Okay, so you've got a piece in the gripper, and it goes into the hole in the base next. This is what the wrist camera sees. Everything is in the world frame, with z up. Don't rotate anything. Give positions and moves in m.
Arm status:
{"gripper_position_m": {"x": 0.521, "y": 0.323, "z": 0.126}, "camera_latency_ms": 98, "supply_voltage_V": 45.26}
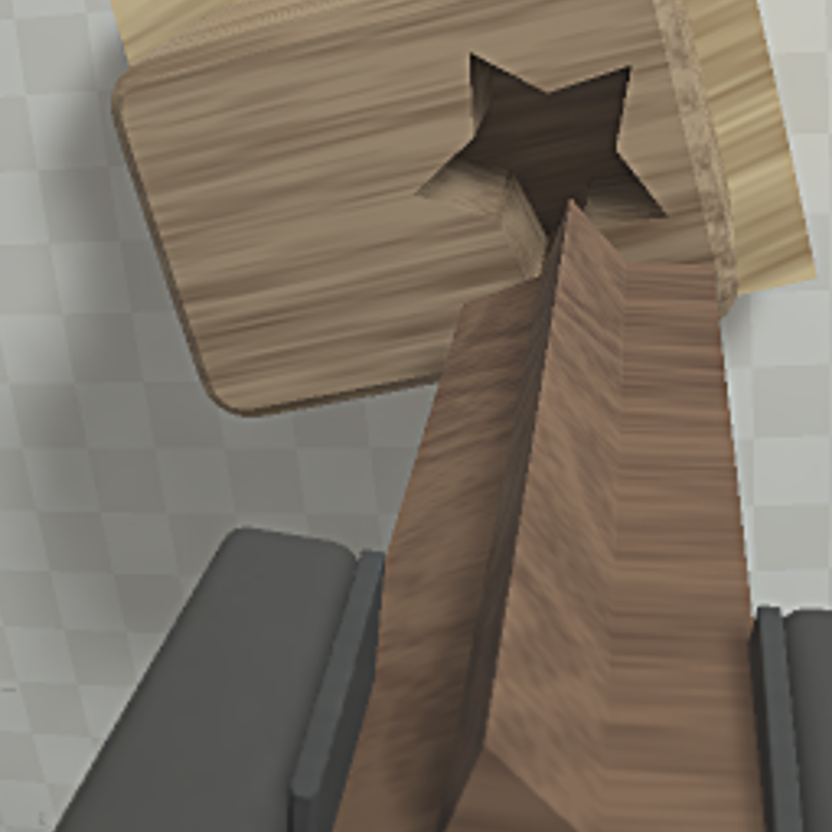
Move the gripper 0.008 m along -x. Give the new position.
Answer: {"x": 0.513, "y": 0.323, "z": 0.126}
